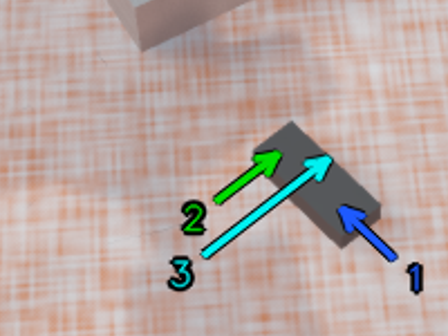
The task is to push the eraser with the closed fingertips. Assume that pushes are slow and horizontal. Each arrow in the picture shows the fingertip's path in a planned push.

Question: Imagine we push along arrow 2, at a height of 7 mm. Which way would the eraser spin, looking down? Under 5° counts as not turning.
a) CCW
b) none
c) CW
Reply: c
